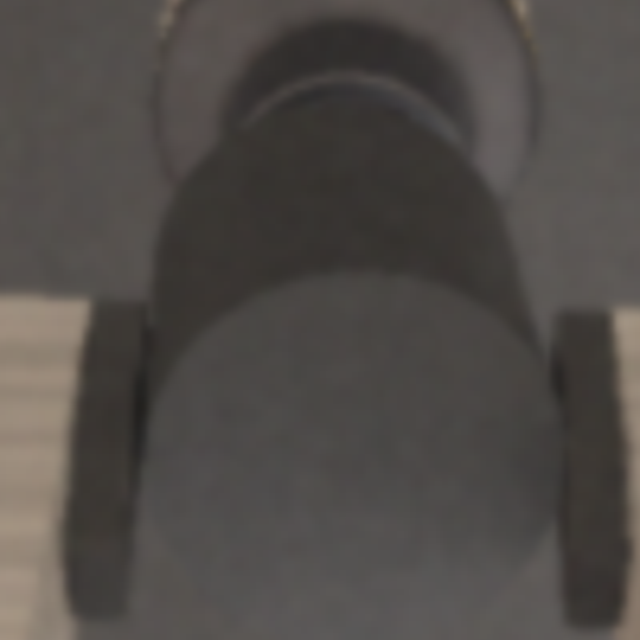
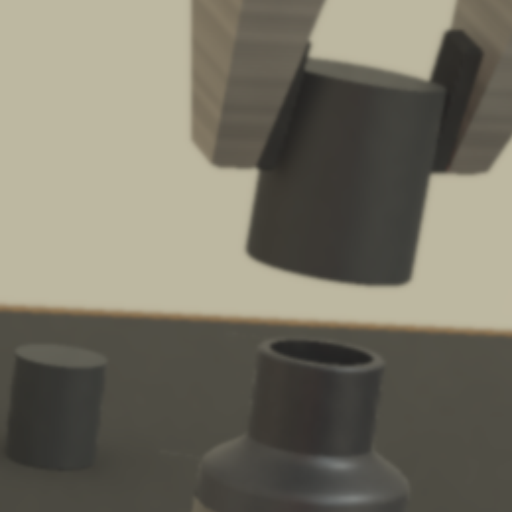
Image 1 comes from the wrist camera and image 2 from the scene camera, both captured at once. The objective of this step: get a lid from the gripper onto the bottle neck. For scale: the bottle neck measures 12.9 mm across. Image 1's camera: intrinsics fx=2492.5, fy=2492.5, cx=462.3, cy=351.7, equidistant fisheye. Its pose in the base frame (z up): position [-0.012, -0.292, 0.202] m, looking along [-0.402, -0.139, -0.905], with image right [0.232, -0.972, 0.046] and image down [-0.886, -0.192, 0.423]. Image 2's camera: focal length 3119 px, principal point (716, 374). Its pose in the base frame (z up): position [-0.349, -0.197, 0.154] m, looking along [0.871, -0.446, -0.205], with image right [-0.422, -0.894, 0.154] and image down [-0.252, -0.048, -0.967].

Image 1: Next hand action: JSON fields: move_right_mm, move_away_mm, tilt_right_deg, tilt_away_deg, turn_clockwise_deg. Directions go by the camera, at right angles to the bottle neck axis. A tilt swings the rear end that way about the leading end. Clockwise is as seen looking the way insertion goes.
{"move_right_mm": 0.7, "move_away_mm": -0.2, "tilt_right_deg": -3, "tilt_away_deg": 0, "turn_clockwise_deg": 0}
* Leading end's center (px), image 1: (332, 270)
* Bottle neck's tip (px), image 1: (347, 197)
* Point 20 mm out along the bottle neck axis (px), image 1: (348, 367)
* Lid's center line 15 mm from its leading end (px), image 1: (349, 413)
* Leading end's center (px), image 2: (328, 267)
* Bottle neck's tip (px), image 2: (321, 352)
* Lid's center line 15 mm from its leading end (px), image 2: (354, 120)
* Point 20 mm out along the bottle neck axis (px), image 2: (347, 159)
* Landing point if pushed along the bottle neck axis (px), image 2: (316, 353)
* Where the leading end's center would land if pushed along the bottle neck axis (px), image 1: (333, 200)
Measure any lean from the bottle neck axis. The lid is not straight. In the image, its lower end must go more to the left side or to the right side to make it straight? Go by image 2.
right
